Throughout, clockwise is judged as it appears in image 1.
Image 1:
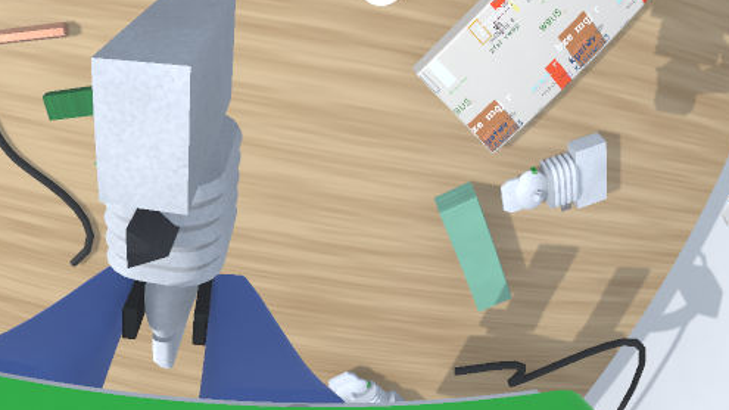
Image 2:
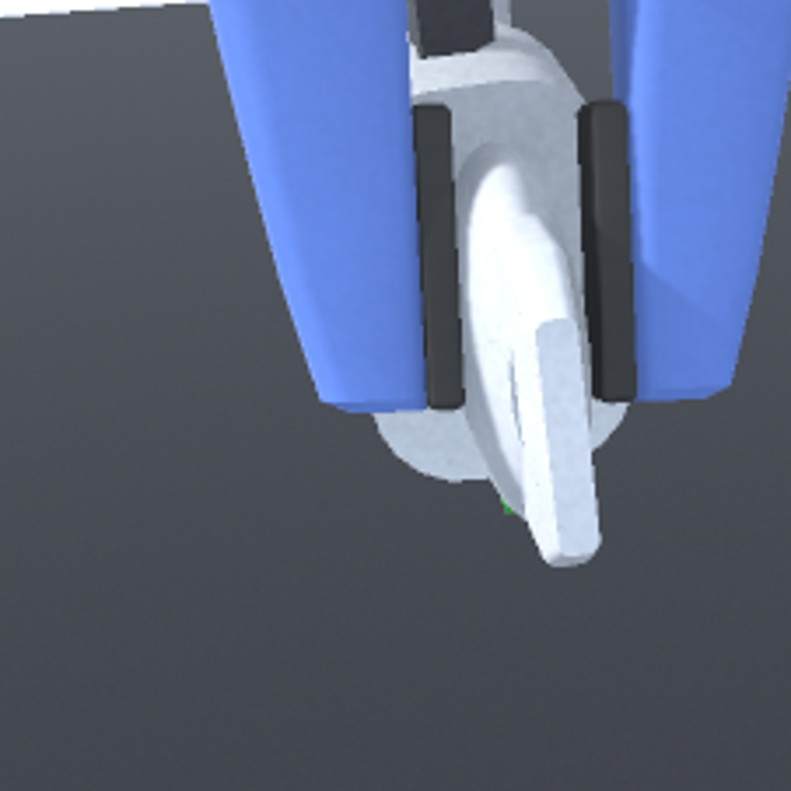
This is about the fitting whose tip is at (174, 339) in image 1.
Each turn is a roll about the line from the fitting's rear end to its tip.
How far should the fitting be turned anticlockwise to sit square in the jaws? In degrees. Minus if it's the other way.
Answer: 7
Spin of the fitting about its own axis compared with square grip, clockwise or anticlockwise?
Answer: clockwise
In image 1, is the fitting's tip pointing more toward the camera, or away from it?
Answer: away
